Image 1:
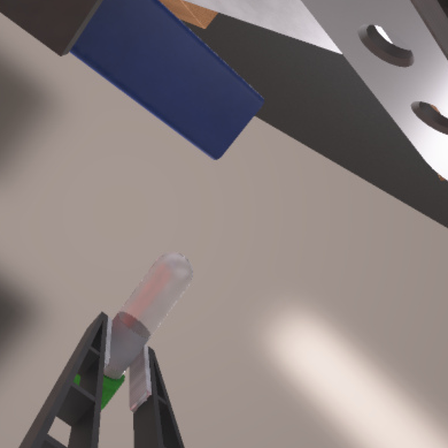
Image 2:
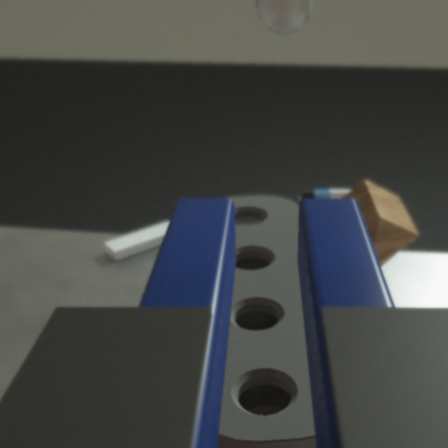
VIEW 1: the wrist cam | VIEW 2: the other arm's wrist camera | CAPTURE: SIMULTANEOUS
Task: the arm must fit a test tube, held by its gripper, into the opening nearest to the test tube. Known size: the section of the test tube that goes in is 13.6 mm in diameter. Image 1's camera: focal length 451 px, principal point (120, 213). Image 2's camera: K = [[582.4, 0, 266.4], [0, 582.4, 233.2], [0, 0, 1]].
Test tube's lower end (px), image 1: (184, 256)
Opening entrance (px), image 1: (385, 46)
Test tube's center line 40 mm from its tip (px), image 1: (115, 350)
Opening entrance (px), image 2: (256, 313)
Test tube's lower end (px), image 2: (286, 33)
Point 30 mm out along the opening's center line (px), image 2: (254, 228)
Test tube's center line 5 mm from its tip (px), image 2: (284, 11)
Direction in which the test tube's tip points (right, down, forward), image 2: [0.11, 0.89, 0.45]
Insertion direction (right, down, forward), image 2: [0.01, 0.88, 0.48]
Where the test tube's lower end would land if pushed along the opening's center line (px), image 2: (285, 305)
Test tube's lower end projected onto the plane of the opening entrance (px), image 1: (367, 50)

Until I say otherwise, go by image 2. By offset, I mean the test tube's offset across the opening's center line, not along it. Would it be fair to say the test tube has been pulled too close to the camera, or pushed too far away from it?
pushed

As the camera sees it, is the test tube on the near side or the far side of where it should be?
the far side

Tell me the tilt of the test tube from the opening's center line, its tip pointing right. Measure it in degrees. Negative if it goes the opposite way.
6

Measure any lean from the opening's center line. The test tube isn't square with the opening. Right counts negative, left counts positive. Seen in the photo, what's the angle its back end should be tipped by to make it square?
-6°

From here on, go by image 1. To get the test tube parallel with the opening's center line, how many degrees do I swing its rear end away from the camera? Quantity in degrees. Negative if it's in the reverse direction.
3

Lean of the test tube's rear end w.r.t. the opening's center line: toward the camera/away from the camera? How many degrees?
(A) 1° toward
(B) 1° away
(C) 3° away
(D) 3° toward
D
